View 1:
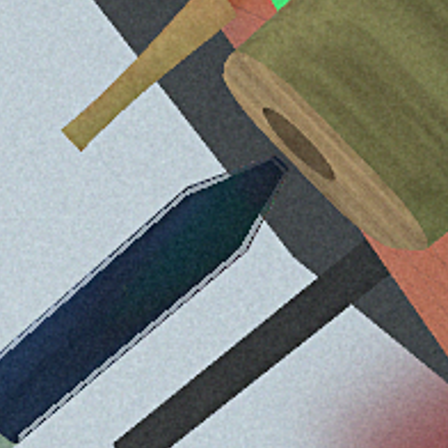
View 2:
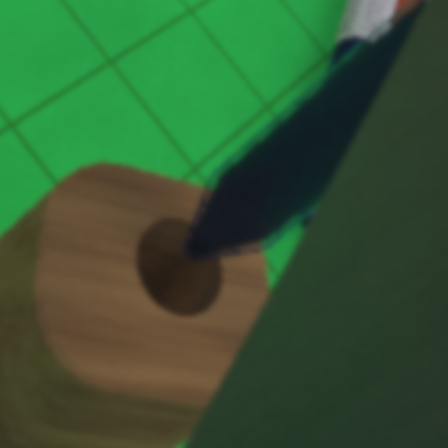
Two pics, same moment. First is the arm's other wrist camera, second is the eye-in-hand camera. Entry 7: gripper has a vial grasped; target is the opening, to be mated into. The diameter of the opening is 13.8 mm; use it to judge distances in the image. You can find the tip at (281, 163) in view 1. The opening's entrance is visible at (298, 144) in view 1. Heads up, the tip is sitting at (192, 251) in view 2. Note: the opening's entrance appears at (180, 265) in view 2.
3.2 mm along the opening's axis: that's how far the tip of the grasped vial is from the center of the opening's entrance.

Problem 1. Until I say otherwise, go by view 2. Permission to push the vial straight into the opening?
Yes. It's lined up and straight, so slide it straight in.
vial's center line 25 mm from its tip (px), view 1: (140, 284)
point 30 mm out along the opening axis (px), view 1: (128, 290)
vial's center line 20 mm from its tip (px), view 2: (286, 170)
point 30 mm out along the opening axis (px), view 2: (323, 144)
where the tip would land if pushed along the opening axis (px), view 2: (177, 263)
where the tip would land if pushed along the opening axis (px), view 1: (300, 146)
